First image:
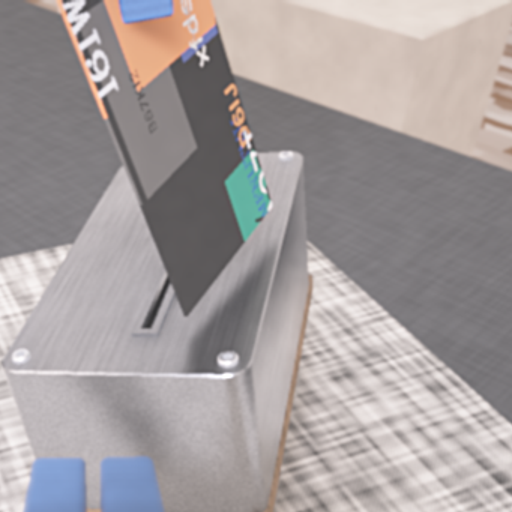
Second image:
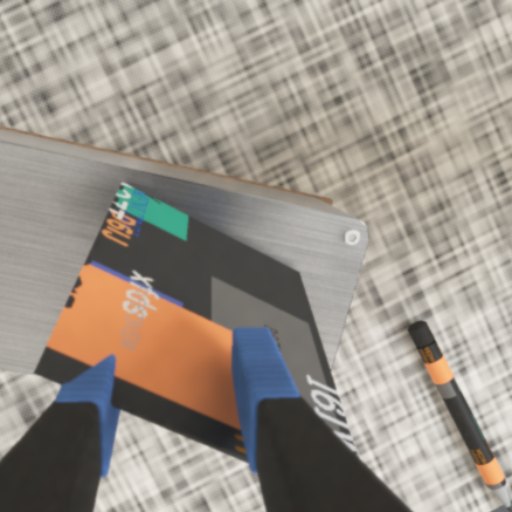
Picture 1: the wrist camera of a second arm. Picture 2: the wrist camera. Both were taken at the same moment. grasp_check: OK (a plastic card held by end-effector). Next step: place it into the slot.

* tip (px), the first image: (232, 258)
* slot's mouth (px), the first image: (171, 269)
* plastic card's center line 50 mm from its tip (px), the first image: (167, 73)
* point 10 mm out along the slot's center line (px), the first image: (165, 237)
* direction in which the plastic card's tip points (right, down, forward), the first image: [0.36, 0.76, 0.54]
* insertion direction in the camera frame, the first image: [0.18, 0.76, 0.62]
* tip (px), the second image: (213, 229)
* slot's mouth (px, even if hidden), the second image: (196, 287)
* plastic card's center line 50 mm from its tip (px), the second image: (214, 321)
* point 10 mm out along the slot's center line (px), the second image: (198, 297)
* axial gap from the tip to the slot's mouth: 4 mm
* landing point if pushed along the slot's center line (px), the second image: (212, 227)
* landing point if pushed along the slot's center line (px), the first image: (233, 269)
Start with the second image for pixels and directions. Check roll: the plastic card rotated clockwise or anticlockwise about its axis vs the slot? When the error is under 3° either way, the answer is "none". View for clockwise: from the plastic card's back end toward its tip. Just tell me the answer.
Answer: clockwise
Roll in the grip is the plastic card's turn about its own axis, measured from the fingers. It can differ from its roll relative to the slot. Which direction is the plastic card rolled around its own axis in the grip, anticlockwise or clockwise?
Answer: clockwise
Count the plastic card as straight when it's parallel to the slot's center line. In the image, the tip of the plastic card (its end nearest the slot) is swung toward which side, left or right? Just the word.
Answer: right
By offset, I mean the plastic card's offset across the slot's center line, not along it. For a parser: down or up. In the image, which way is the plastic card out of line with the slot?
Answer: up
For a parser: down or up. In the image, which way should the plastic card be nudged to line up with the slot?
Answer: down
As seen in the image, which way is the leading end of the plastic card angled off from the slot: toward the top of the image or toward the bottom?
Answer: top
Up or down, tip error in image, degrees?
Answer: Up 11°
